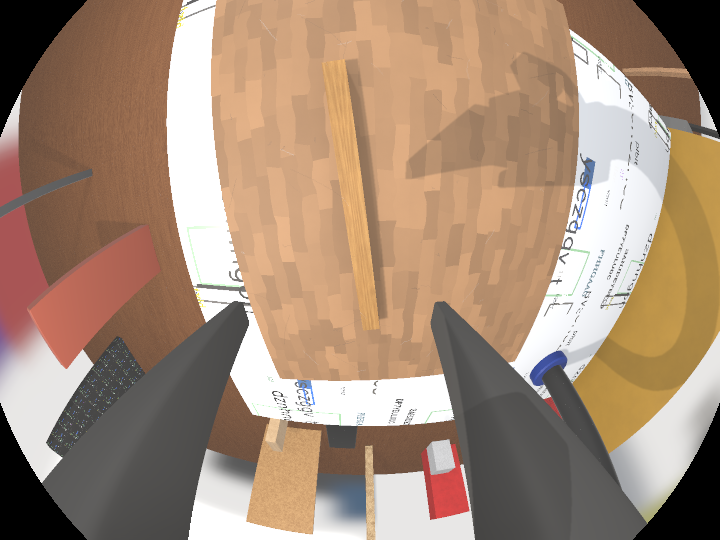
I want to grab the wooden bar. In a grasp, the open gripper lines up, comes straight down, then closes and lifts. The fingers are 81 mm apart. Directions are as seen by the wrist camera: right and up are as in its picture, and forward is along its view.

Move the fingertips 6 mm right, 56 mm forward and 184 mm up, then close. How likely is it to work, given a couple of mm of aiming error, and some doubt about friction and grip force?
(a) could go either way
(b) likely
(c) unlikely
b

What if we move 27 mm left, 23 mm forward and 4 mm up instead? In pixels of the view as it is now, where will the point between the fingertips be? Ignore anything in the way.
(287, 297)

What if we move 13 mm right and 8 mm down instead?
(367, 334)

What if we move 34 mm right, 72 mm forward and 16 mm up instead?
(393, 273)

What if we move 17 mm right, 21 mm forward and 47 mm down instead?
(372, 391)
